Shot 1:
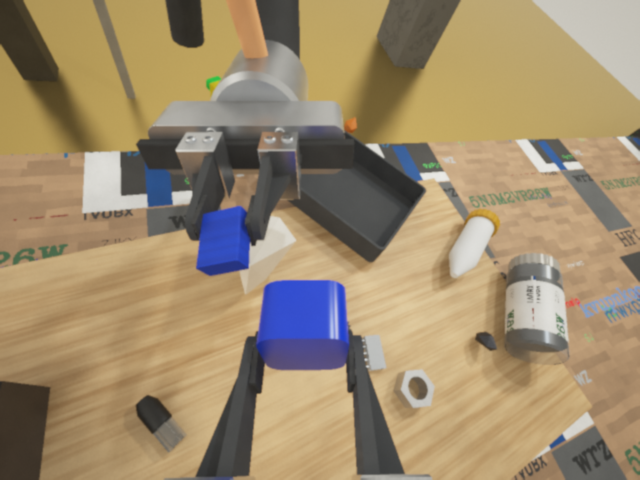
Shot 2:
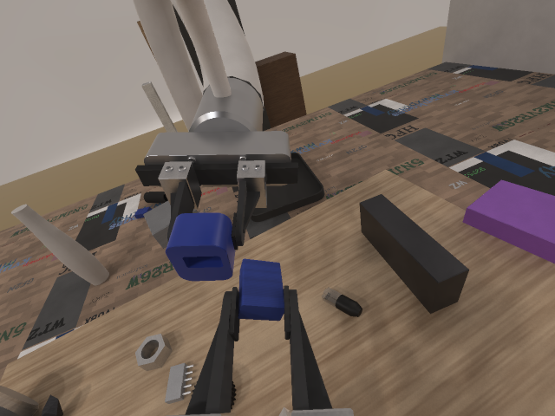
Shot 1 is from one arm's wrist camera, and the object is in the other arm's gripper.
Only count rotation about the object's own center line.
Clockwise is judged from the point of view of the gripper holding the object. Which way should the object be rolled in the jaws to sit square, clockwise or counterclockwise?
counterclockwise
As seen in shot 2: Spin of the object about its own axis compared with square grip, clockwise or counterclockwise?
clockwise
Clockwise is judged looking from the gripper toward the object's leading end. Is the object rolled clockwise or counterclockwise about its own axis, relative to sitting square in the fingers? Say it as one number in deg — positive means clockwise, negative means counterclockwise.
16
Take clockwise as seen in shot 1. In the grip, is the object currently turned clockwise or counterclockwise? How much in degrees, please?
counterclockwise, 16 deg
